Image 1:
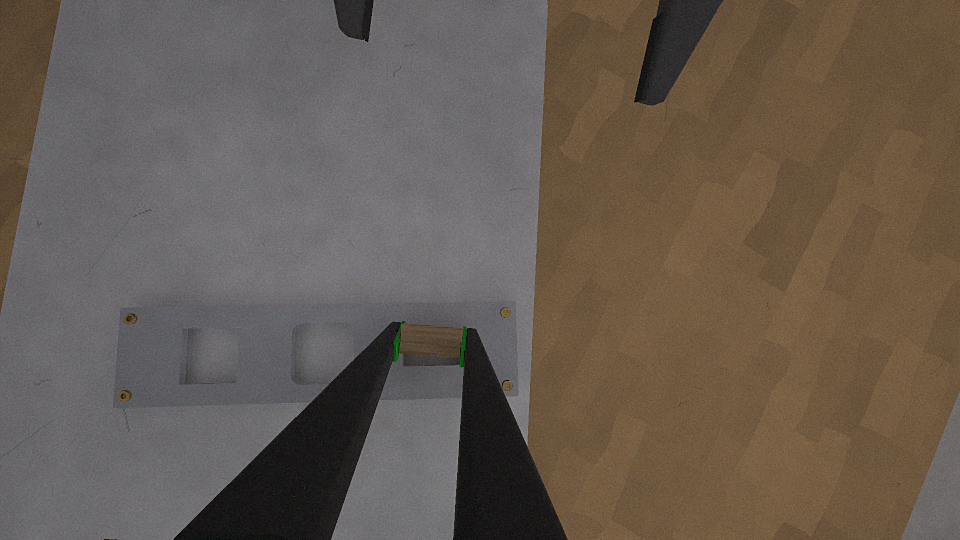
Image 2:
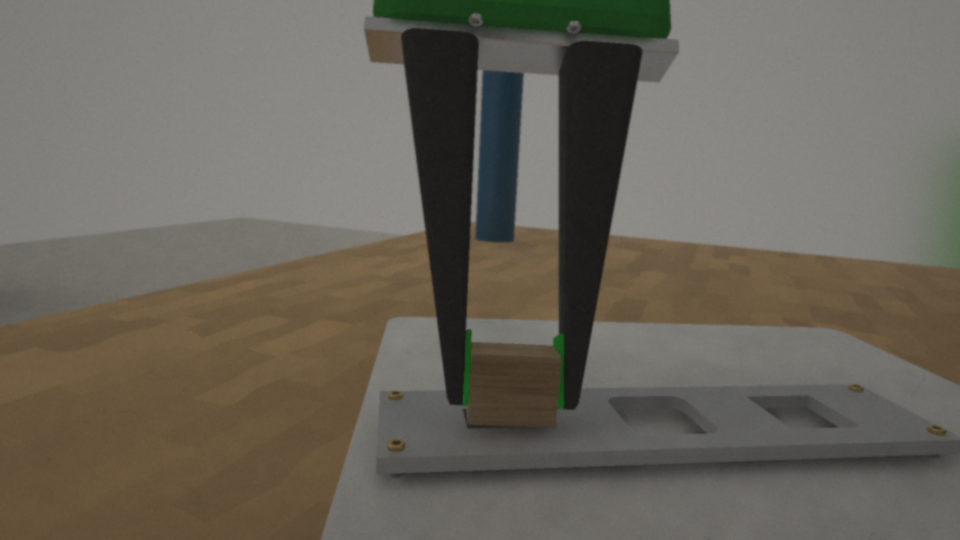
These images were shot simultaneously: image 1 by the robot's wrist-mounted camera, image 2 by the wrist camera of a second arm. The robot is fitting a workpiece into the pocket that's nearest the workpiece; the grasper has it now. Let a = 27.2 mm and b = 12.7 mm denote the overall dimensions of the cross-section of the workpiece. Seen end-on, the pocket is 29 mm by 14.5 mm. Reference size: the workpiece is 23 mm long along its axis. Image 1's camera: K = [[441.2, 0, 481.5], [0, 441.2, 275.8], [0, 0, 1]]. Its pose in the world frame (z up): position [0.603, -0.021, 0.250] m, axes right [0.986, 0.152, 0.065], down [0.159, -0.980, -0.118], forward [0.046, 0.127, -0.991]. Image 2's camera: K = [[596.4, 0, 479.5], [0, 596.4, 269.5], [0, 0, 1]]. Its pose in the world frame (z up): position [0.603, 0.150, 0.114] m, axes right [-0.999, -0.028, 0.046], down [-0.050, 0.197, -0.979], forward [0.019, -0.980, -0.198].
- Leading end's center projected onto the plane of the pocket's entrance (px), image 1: [434, 338]
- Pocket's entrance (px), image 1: [432, 350]
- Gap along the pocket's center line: 2.6 mm
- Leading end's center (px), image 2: [509, 418]
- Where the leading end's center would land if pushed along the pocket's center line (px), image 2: [509, 425]
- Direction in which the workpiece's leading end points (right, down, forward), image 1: [-0.05, 0.10, 0.99]

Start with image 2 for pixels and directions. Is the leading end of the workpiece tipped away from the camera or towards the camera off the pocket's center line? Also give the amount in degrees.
1 degree towards

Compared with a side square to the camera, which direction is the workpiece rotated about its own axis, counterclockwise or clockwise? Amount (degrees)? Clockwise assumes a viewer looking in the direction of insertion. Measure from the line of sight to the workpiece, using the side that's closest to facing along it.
7 degrees counterclockwise
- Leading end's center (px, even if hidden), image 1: [433, 338]

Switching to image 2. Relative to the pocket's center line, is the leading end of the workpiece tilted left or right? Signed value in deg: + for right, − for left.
-1

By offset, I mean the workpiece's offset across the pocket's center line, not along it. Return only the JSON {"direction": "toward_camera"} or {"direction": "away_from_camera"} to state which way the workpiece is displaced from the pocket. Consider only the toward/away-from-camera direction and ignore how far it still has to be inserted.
{"direction": "toward_camera"}
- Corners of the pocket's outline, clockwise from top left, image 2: [462, 408], [545, 407], [557, 426], [467, 428]
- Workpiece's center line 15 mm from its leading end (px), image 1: [431, 340]
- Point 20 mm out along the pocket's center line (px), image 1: [430, 353]

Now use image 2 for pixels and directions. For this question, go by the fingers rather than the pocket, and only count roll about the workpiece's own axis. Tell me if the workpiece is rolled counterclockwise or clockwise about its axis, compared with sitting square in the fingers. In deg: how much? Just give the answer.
0 degrees
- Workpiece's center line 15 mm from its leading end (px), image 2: [513, 373]

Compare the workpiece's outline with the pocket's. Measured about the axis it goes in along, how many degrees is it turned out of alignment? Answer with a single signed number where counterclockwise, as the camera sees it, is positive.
-6 degrees

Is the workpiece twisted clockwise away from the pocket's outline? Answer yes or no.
Yes
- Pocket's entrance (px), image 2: [508, 417]
